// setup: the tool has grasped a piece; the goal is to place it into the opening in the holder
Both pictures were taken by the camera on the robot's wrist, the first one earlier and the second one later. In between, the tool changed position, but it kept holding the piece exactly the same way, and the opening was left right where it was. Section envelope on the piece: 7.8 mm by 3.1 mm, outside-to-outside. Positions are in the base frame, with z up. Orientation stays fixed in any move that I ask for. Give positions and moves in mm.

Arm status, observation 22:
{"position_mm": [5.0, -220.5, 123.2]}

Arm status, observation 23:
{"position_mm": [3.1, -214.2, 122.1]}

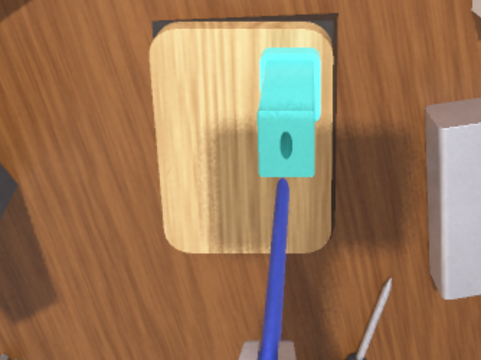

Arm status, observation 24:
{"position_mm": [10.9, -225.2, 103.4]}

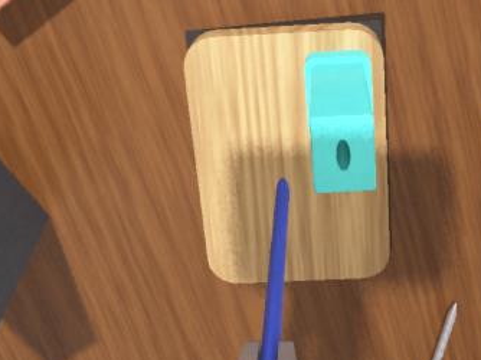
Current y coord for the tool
-225.2 mm
